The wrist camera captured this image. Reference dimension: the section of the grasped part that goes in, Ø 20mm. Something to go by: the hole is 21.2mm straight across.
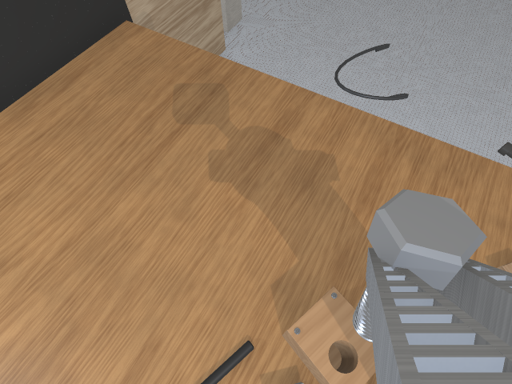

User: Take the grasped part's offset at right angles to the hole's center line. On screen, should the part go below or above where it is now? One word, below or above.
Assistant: below
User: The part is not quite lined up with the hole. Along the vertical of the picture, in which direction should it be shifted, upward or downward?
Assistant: Downward
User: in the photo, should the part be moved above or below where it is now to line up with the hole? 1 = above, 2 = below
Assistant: 2
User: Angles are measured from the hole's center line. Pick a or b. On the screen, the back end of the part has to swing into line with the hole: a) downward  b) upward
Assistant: a
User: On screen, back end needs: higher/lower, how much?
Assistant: Lower, 17°
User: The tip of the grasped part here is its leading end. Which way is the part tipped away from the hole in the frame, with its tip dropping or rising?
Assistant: dropping
